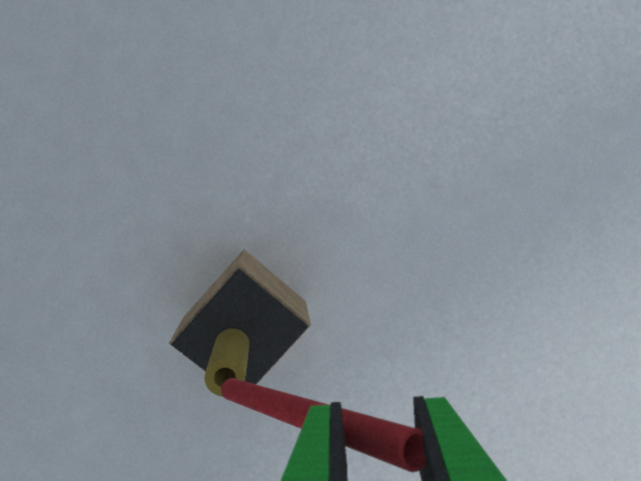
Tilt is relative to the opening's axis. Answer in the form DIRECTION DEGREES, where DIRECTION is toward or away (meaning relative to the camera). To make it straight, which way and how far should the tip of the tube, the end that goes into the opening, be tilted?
toward 24
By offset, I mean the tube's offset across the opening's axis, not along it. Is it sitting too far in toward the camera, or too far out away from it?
Too far in toward the camera
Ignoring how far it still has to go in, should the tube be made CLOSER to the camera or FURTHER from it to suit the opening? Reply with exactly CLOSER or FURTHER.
FURTHER
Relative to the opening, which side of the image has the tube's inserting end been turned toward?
Left
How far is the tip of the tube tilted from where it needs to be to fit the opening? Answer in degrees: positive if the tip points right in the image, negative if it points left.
-21°
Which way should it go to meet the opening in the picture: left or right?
Left
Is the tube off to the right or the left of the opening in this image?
The right
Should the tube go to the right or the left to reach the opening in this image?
The left
